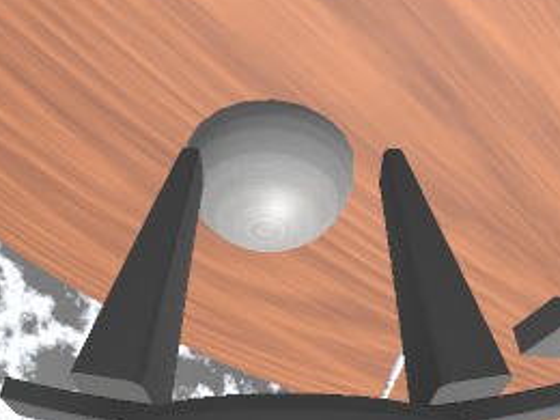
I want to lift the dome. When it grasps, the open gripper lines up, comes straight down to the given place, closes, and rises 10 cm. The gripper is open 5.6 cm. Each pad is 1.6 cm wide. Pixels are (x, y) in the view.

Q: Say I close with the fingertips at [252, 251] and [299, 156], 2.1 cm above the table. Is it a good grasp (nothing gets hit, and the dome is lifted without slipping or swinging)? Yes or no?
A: No
